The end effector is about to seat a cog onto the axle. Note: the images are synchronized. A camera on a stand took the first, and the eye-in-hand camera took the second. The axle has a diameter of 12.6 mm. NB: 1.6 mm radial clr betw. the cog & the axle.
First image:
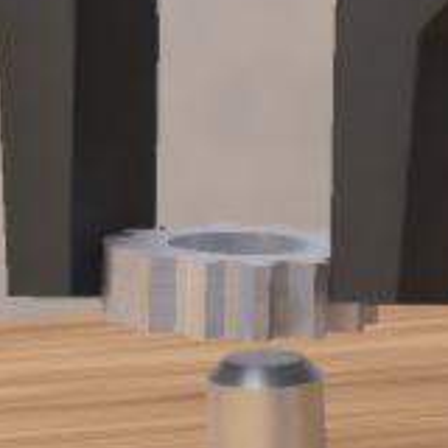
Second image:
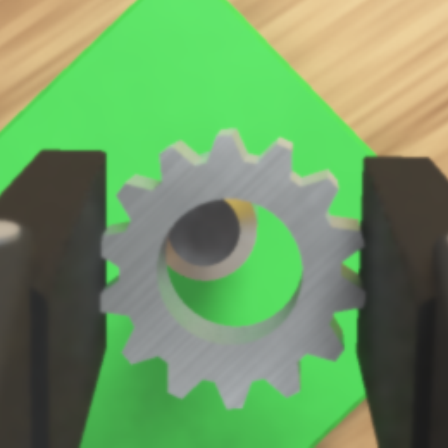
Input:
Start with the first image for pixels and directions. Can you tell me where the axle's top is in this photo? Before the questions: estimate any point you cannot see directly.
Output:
(264, 357)
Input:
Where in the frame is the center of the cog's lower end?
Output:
(239, 317)
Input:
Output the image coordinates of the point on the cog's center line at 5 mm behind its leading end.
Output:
(240, 271)
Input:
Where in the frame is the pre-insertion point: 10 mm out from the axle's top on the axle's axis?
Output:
(261, 264)
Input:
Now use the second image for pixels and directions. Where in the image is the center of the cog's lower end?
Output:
(234, 257)
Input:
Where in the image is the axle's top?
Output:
(203, 229)
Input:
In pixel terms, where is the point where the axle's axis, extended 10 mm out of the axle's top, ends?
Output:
(199, 241)
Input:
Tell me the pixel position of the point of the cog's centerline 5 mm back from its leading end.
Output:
(231, 266)
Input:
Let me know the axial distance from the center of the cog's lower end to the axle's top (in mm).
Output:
4
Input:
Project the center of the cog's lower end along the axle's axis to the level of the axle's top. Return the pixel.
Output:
(234, 252)
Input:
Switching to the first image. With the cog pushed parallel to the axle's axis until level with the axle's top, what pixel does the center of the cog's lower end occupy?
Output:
(240, 350)
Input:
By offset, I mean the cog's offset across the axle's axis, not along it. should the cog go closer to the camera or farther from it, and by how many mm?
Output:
closer to the camera, 4 mm
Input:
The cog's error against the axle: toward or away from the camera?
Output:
Away
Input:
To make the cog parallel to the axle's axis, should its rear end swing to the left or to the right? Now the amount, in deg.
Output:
3 degrees left
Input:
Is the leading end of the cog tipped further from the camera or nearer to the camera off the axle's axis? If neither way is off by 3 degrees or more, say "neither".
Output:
neither
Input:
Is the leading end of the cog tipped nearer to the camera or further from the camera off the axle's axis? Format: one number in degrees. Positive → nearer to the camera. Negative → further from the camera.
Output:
+1
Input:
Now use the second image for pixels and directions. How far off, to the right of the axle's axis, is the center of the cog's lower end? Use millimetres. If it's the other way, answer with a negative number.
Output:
+4
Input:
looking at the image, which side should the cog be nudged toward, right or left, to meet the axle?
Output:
left
